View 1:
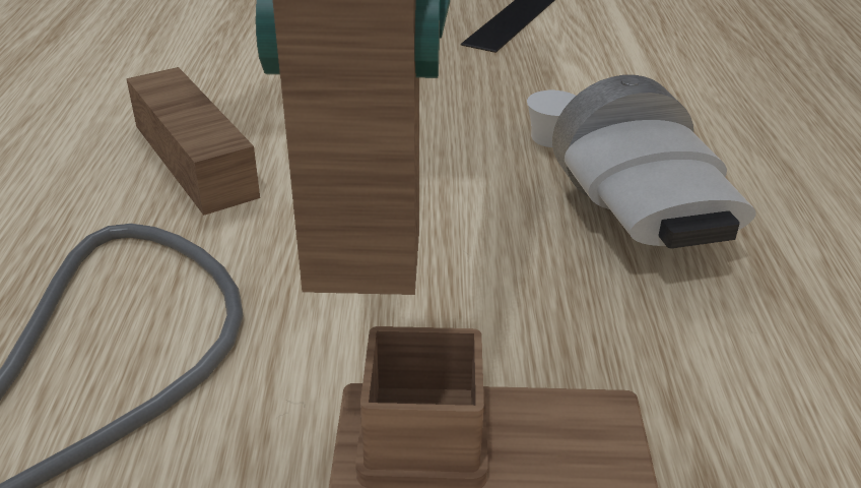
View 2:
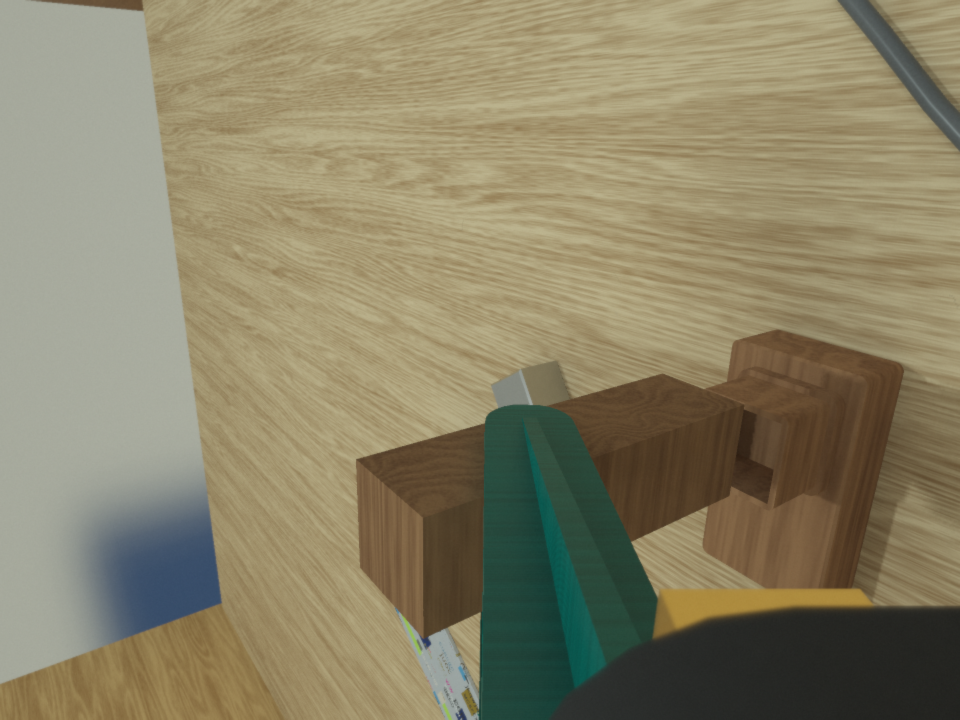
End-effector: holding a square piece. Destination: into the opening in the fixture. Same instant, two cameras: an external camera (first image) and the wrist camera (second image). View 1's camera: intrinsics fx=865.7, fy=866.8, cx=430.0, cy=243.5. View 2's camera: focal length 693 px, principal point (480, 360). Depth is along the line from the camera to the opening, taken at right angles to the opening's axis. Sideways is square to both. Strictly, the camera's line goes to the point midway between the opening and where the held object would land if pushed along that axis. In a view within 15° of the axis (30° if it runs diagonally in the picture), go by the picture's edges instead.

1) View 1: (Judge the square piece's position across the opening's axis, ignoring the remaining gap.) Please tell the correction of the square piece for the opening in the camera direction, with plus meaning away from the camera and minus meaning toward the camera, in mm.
-6.4 mm

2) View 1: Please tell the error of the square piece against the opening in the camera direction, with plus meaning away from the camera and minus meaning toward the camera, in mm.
+6.4 mm

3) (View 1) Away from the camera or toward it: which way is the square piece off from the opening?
away

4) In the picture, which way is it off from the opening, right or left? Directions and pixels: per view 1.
left

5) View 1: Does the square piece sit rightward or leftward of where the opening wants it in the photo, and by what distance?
Leftward, 14.1 mm
